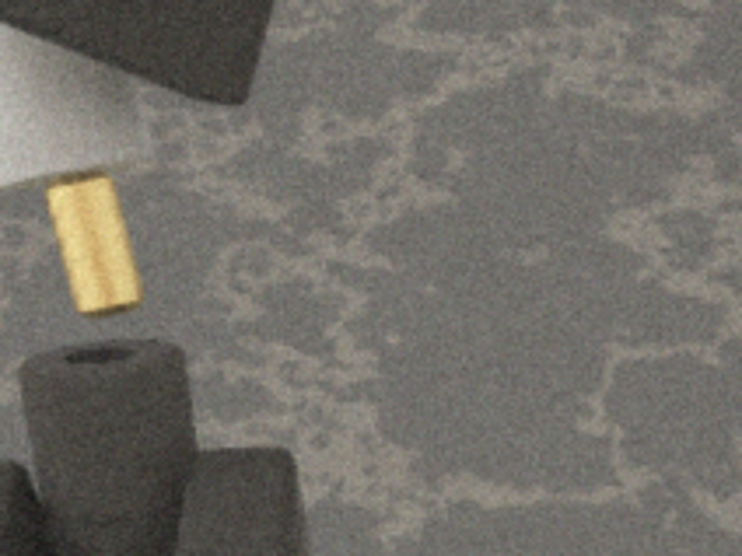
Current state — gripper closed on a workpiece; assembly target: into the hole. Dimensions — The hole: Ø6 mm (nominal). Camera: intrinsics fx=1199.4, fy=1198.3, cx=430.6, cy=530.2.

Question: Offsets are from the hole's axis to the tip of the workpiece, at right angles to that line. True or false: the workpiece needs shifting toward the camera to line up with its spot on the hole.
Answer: False
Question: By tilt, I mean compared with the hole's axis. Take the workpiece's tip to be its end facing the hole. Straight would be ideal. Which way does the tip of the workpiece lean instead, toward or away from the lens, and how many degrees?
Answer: Toward the lens, 8°
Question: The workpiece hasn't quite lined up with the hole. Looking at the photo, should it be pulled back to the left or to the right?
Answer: It should be pulled back to the left.
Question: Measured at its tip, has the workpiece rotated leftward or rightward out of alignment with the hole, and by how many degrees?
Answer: Rightward, 7°
